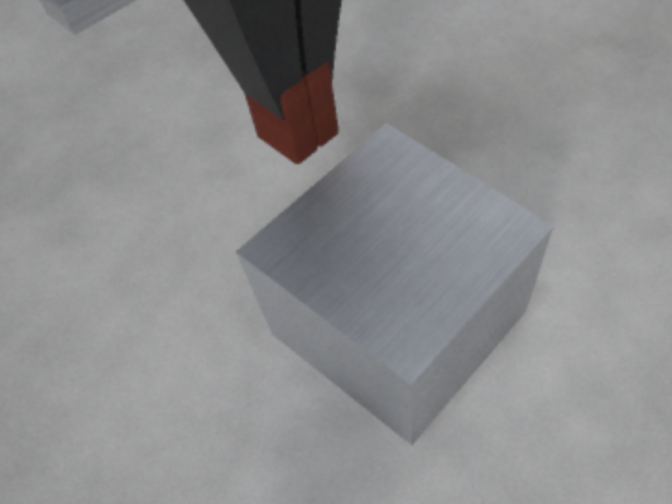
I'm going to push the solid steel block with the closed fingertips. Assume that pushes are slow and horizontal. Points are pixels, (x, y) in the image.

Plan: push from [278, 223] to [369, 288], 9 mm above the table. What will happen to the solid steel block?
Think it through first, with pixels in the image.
In the image, it goes mostly right.
The center of mass is at [399, 285]. Projected to the push's height, it's at [400, 310].
The push's line passes through the center of mass.
Pushing right, through the center of mass, slides it with almost no turn.
Answer: It slides along with almost no turn.
